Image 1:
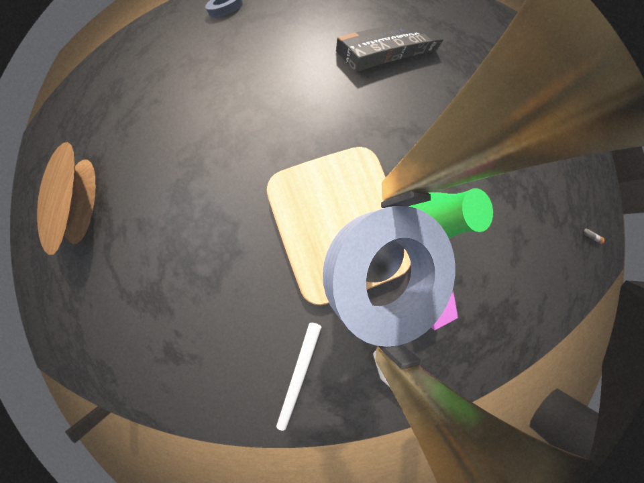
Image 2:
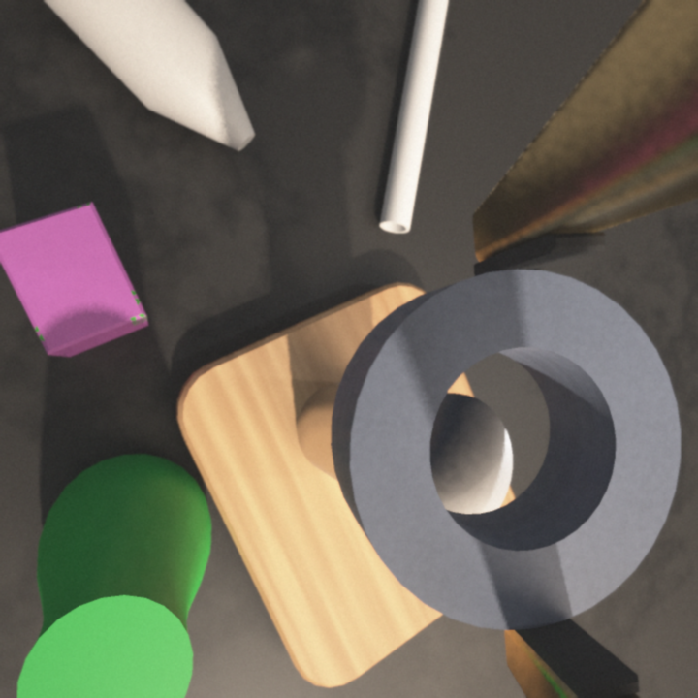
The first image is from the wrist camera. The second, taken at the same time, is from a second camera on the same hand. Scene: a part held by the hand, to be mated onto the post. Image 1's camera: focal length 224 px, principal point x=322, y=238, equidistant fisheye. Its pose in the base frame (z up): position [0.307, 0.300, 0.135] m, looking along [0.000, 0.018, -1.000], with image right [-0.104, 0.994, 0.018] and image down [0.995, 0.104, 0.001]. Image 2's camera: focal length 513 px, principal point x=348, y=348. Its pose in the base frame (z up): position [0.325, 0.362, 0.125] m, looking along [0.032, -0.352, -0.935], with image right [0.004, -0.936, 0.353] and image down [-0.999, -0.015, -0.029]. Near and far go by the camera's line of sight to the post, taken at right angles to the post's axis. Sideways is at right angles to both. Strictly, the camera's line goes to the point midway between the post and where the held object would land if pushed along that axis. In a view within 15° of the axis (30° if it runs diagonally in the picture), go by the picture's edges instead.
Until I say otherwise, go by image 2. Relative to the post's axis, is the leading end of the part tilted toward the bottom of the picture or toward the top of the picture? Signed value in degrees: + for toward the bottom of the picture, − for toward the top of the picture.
-4.1
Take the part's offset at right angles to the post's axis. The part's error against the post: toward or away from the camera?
Toward
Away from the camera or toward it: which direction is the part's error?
Toward the camera.
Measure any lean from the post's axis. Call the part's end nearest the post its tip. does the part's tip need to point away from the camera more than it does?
no
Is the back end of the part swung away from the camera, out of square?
No
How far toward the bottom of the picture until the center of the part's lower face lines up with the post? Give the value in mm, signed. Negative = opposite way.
5.6
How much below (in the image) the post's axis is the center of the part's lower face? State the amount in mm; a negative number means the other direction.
-5.6
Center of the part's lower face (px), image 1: x=382, y=272
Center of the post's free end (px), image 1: x=376, y=252
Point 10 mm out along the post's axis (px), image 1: x=384, y=254
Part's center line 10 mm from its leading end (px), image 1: x=398, y=277
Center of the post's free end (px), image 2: x=452, y=465
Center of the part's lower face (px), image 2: x=474, y=430
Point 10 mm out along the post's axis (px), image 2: x=494, y=480
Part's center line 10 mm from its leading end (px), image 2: x=512, y=443
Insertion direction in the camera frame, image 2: [-0.35, 0.03, 0.94]
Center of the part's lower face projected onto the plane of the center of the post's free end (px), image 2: x=446, y=424
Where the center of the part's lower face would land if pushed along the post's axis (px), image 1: x=376, y=269
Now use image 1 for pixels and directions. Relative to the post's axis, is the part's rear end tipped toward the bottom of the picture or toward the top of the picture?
Up
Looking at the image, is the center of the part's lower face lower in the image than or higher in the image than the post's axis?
Lower
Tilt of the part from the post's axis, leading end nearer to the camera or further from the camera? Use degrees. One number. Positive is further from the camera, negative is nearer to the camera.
-9.0
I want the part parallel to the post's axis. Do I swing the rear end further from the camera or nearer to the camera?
Nearer
